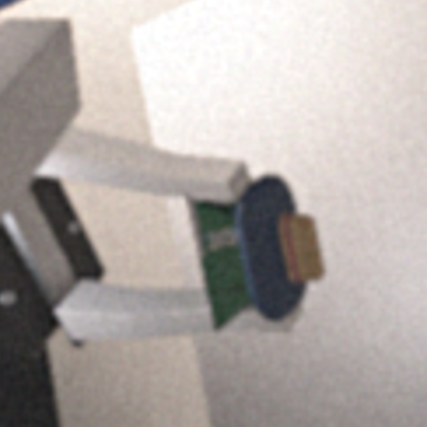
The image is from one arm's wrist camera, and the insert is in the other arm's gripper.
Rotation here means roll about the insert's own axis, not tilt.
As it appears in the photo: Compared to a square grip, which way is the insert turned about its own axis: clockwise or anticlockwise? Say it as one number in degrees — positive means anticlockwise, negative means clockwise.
-18
